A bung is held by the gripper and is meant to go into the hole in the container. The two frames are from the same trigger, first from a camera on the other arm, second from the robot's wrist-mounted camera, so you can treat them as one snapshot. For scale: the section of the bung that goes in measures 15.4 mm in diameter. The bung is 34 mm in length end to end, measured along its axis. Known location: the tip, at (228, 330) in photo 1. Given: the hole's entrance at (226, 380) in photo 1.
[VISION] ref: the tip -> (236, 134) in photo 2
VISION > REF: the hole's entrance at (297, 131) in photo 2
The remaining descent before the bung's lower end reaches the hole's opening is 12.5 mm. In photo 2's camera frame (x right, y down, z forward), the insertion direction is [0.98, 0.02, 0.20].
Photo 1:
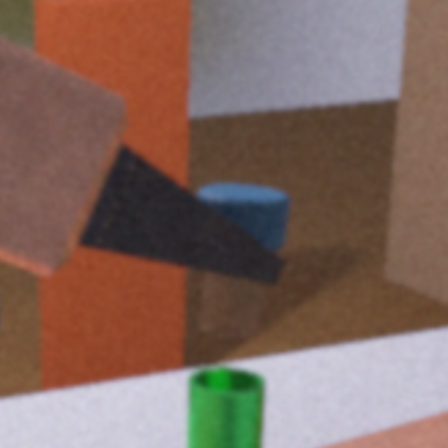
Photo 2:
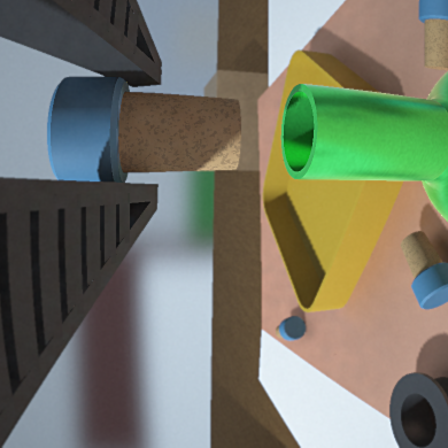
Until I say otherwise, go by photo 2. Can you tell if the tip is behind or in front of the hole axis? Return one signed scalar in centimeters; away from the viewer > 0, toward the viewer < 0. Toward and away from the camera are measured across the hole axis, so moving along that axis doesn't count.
0.0

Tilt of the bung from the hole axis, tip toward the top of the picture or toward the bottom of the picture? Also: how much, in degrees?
0.8° up

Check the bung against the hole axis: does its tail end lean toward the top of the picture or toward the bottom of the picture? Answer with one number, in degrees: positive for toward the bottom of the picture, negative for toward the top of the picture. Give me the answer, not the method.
0.8

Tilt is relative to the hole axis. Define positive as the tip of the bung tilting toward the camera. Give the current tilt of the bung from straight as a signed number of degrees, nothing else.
5.6

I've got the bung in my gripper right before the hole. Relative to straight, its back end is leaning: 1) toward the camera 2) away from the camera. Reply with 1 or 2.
2

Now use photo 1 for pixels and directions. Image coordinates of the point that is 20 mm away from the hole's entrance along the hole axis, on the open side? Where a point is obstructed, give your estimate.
(229, 302)

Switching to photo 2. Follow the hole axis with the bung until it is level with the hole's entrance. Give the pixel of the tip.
(296, 137)

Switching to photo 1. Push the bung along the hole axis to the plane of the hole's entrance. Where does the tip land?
(226, 378)
